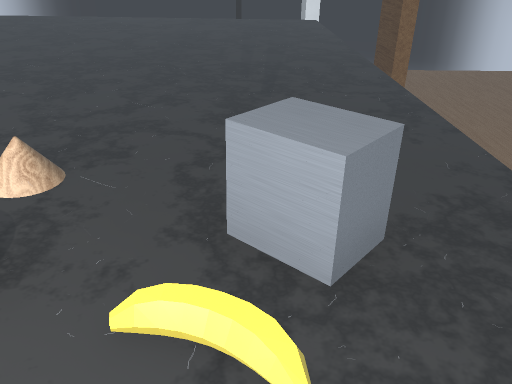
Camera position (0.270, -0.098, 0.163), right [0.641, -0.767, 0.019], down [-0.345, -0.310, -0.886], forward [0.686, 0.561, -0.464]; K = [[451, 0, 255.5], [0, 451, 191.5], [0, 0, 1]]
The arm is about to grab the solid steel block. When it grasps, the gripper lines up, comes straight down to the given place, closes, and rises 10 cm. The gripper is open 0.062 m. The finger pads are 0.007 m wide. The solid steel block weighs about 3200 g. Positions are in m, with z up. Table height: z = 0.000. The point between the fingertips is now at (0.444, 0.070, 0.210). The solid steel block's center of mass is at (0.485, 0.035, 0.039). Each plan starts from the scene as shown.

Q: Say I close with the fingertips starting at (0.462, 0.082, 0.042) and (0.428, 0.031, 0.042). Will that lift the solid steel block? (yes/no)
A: no

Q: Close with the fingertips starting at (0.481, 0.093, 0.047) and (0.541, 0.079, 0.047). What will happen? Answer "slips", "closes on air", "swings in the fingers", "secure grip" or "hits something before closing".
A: closes on air
